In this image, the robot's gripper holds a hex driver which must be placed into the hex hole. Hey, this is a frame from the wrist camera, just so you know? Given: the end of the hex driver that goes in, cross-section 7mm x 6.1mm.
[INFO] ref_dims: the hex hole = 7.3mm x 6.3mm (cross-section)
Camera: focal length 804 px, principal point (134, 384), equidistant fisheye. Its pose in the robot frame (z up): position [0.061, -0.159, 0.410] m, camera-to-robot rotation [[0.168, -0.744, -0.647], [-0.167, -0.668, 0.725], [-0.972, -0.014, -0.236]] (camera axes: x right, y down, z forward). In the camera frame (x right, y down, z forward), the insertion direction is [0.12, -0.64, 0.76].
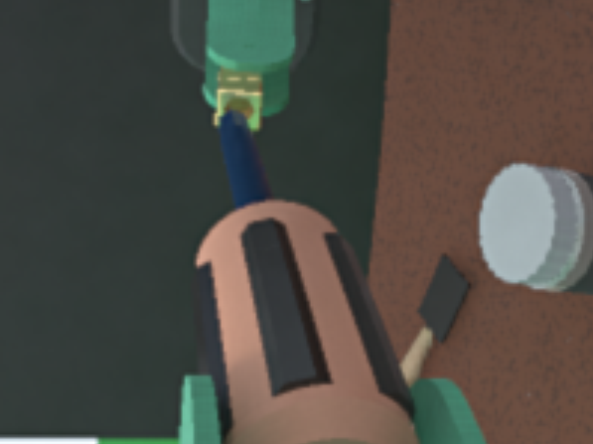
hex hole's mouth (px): (239, 110)
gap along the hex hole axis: 8.0 mm

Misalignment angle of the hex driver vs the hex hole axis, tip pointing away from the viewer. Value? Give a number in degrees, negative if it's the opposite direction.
-1

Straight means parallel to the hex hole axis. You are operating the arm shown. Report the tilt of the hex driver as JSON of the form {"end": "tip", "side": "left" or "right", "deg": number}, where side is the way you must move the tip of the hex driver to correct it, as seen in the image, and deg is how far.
{"end": "tip", "side": "right", "deg": 7}

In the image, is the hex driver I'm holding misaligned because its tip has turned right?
No
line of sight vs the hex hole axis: 20 degrees
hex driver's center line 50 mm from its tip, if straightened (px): (227, 231)
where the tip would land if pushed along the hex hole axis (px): (233, 110)

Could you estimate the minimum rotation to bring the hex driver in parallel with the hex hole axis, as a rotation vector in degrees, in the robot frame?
[-7, 0, -1]

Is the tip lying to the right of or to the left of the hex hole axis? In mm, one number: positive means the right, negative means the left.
-1.4

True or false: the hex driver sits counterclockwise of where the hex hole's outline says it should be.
False.

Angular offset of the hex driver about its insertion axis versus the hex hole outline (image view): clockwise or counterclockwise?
clockwise
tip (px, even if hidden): (232, 122)

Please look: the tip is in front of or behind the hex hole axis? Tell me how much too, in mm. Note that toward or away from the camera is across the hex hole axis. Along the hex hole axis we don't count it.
behind, 0.1 mm

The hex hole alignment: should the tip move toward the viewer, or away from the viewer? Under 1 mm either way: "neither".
neither
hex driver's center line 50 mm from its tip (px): (263, 235)
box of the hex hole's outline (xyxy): [223, 97, 254, 123]
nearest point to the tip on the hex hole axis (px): (238, 122)
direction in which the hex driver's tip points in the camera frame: [0.00, -0.65, 0.76]

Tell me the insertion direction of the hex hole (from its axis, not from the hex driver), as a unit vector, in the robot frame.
[0.00, 0.96, -0.29]
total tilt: 7 degrees
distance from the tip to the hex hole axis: 1.4 mm
